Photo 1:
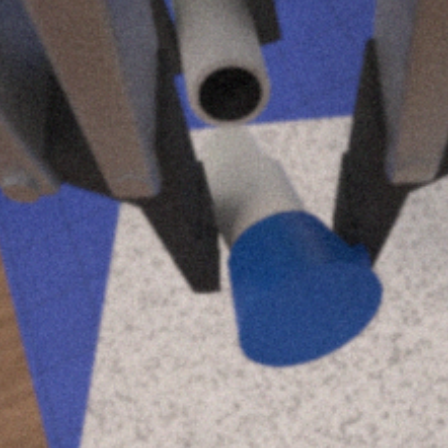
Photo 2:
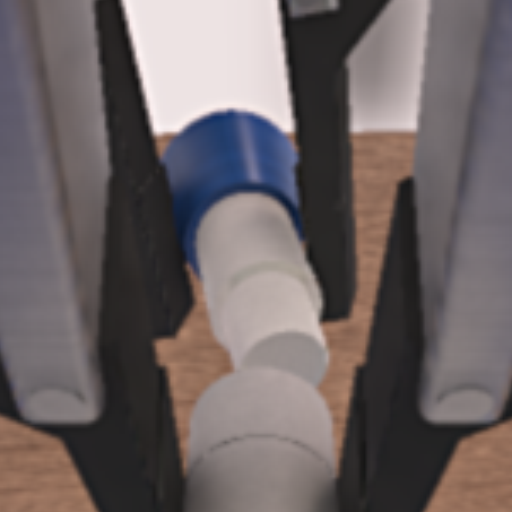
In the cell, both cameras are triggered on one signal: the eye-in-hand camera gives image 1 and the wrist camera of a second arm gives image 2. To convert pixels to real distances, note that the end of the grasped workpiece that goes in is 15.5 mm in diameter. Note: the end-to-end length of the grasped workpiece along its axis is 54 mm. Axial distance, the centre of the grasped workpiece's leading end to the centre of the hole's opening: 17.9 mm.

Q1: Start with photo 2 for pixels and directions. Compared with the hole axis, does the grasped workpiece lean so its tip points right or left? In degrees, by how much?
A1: right, 11°

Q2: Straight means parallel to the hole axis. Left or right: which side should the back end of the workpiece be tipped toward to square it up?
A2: Right

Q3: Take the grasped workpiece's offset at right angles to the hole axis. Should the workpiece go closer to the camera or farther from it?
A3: Closer

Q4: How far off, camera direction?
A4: 1.2 mm too far from the camera.

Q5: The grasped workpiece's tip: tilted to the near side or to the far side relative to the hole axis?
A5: far side

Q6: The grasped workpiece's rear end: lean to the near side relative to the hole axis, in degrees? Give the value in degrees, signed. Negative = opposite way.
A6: 8
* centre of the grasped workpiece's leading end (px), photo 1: (228,154)
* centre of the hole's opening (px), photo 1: (230,95)
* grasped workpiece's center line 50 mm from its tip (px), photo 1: (304,303)
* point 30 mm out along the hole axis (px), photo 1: (250,184)
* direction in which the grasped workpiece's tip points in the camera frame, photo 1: [-0.35, -0.75, 0.56]
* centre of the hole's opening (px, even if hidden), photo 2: (261,429)
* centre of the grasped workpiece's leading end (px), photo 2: (283,369)
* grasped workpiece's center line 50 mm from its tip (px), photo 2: (231,199)
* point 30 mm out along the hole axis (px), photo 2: (261,324)
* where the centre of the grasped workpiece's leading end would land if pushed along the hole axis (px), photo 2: (285,436)
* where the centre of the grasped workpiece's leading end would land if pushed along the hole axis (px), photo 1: (218,103)
